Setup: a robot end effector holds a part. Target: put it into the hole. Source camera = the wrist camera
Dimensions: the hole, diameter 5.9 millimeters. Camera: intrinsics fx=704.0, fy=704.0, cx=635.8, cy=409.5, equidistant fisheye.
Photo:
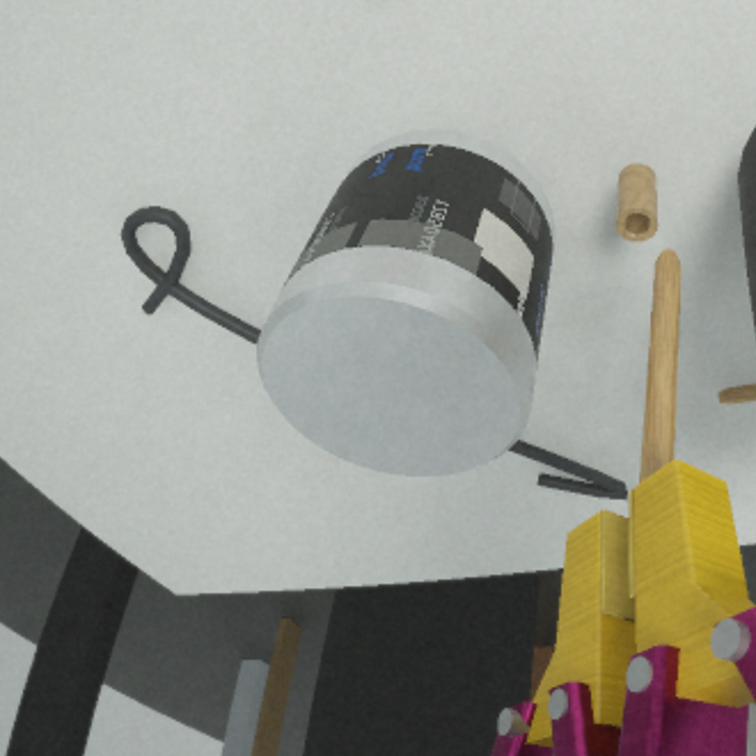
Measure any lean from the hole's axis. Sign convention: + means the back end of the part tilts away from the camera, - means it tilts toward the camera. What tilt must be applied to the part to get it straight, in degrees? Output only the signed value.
-4
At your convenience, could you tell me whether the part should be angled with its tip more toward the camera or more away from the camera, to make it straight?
Away
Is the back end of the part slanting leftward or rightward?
It slants leftward.
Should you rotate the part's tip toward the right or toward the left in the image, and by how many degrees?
Toward the left, 4°
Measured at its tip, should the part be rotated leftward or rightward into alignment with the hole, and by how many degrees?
Leftward, 4°
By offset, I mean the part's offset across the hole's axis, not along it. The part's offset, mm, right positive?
6.8 mm
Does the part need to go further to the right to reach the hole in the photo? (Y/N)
N
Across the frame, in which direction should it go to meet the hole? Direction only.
left
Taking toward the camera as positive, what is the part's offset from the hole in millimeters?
2.2 mm
